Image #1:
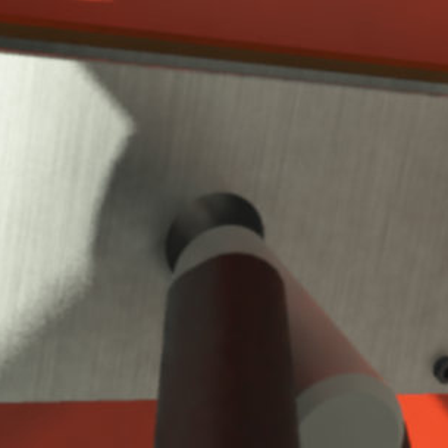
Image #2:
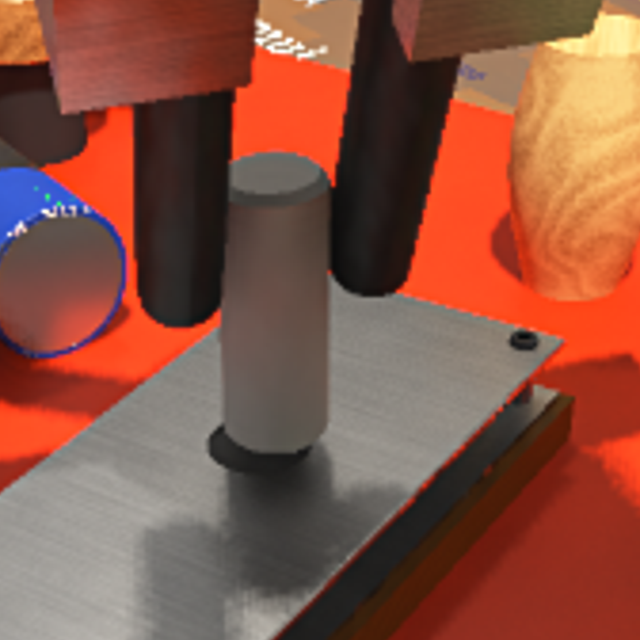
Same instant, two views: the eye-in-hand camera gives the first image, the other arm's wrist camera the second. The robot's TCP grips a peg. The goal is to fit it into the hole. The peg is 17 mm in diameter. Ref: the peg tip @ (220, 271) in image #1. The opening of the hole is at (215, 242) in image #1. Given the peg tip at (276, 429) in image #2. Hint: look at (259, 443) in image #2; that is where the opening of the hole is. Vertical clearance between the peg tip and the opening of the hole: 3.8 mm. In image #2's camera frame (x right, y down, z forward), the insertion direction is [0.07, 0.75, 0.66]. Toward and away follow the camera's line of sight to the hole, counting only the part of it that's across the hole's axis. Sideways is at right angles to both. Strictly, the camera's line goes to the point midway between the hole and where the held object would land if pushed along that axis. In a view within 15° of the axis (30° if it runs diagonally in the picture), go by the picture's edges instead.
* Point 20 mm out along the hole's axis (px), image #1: (258, 300)
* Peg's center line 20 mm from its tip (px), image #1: (266, 336)
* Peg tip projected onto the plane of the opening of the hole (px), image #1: (213, 261)
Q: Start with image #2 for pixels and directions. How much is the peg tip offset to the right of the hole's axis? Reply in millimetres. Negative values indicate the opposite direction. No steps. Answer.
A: +2.8
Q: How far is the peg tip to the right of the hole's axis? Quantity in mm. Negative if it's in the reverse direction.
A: +2.8
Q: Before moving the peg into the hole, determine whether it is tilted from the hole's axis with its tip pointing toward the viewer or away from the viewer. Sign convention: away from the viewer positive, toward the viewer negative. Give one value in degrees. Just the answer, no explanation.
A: 0
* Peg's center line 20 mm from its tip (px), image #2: (274, 320)
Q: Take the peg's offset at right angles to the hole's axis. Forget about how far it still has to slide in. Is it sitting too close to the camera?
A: Yes
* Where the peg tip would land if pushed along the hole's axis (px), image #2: (276, 448)
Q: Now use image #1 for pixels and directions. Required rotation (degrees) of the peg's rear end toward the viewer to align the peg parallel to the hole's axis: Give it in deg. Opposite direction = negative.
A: 0
